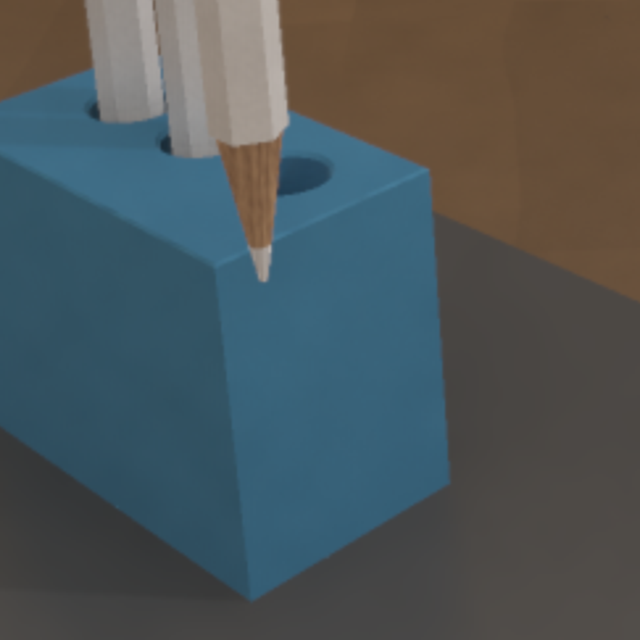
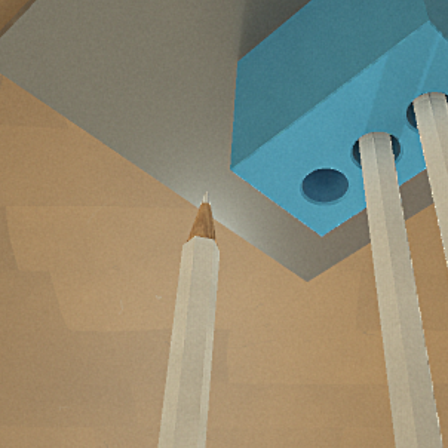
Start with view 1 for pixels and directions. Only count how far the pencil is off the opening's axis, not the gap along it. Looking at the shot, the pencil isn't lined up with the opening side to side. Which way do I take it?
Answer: Right
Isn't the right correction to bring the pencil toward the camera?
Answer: No
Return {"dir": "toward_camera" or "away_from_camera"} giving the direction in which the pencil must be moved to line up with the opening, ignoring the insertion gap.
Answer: {"dir": "away_from_camera"}
